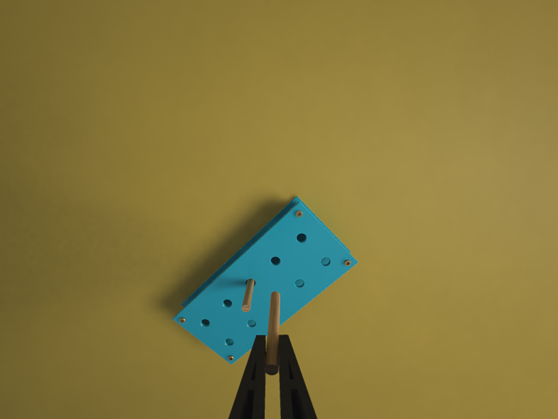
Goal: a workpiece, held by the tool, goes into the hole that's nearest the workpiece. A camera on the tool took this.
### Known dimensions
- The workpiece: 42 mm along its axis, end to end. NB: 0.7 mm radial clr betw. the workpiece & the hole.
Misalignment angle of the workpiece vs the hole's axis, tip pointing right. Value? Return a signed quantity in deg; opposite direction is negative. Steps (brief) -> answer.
Tip at (275, 295)
30 mm back along its center line: (273, 342)
If it were straight, that would be at (275, 342)
The difference has a component of 2.4 px left
At about 2.47 px/mm, that's 2.4 / 2.47 = 1.0 mm
Its back end leans asin(1.0 / 30) = 2° that way, so its tip points right
Answer: 2
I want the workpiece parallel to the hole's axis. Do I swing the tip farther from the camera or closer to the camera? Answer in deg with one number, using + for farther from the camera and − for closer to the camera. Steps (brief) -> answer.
Tip at (275, 295)
30 mm back along its center line: (273, 342)
If it were straight, that would be at (275, 342)
The difference has a component of 0.1 px closer to the camera
At about 2.01 px/mm, that's 0.1 / 2.01 = 0.0 mm
Its back end leans asin(0.0 / 30) = 0° that way
Answer: 0
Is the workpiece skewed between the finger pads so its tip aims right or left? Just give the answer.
Right
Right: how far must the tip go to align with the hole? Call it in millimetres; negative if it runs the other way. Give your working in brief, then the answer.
Tip at (275, 295), hole at (275, 261)
Gap along the axis ≈ 33.9 mm
Pushed straight in, it lands at (275, 263)
Its miss has a component of 0.1 px right
Scale that way ≈ 1.47 px/mm
Offset = 0.1 / 1.47 = 0.1 mm
Answer: -0.1
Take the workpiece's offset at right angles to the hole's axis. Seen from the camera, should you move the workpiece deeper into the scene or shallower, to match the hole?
Shallower
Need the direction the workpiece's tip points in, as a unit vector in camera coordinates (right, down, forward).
[0.03, -0.25, 0.97]
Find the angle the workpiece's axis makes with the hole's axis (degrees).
2°
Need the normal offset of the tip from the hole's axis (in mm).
1.9 mm
